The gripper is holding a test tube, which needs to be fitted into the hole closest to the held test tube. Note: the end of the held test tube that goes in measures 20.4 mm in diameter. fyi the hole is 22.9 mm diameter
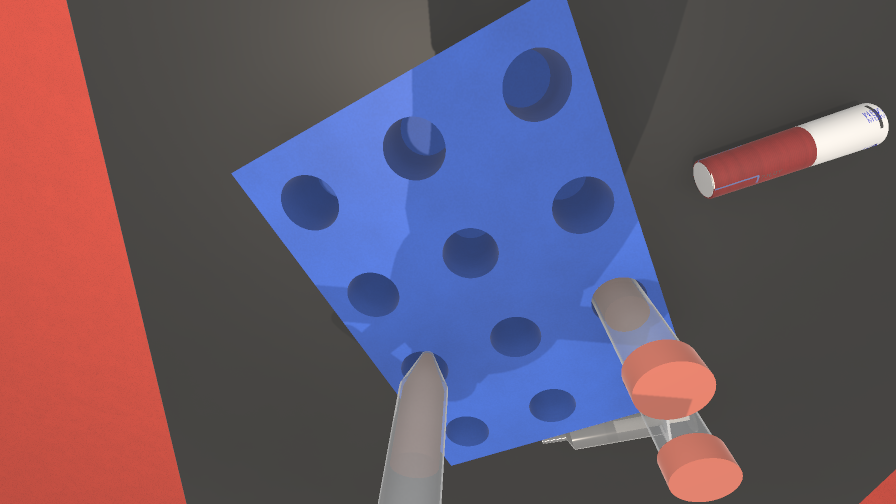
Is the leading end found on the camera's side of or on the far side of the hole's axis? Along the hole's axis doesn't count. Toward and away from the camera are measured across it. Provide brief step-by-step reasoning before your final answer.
Leading end at (427, 354), hole at (424, 369)
Gap along the axis ≈ 4.4 mm
Pushed straight in, it lands at (428, 348)
Its miss has a component of 22.0 px towards the camera
Scale that way ≈ 1.62 px/mm
Offset = 22.0 / 1.62 = 13.6 mm
Answer: Camera's side
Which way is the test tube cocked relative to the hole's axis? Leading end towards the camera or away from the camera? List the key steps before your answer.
Leading end at (427, 354)
50 mm back along its center line: (414, 465)
If it were straight, that would be at (413, 454)
The difference has a component of 12.2 px away from the camera
At about 1.88 px/mm, that's 12.2 / 1.88 = 6.5 mm
Its back end leans asin(6.5 / 50) = 7° that way, so its leading end points towards the camera
Answer: Towards
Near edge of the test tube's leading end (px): (428, 350)
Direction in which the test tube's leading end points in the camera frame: [0.05, -0.56, 0.82]
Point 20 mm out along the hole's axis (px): (419, 402)
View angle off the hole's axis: 44°
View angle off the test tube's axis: 49°
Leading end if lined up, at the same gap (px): (423, 376)
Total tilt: 8°
